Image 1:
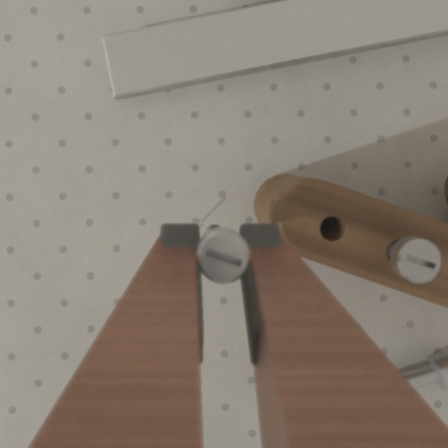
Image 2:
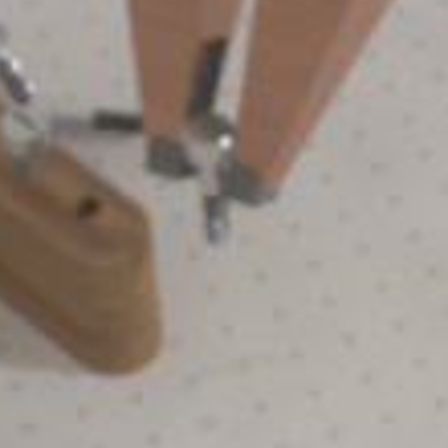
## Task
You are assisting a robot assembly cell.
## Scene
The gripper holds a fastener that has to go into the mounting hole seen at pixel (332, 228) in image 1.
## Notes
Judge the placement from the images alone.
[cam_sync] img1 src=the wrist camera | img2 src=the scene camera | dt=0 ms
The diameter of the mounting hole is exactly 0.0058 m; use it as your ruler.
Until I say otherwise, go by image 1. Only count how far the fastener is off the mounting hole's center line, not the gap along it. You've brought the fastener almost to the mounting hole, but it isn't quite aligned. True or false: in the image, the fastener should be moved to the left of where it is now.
False
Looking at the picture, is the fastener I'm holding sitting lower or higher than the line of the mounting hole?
lower
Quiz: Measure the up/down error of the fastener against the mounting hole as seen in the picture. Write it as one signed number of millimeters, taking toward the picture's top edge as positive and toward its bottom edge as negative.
-1.0 mm
